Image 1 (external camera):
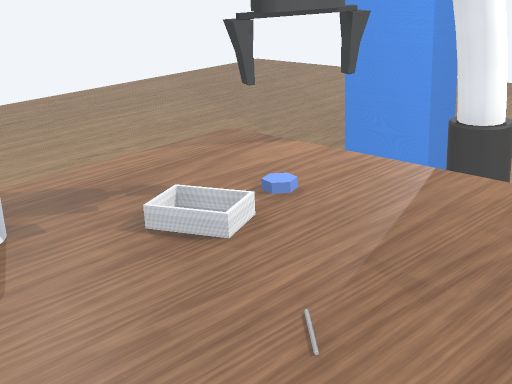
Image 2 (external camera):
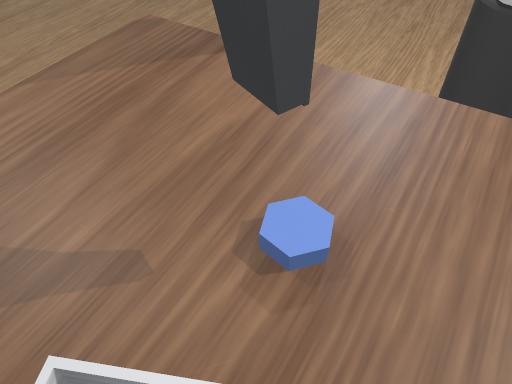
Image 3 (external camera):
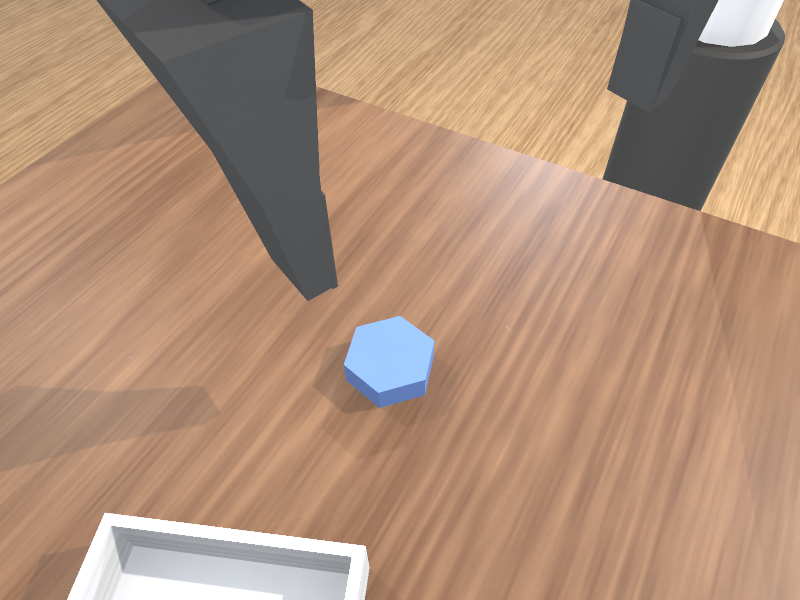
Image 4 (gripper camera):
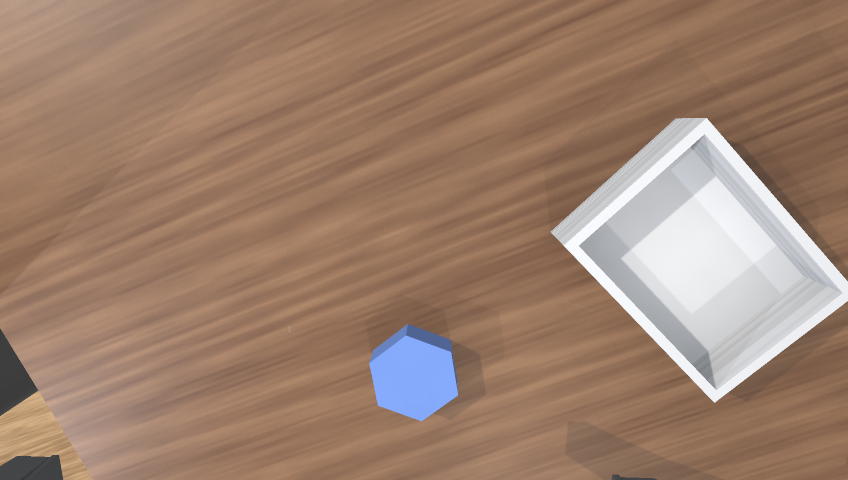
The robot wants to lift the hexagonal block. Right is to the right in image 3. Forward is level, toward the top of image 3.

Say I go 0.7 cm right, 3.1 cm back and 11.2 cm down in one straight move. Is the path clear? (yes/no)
no
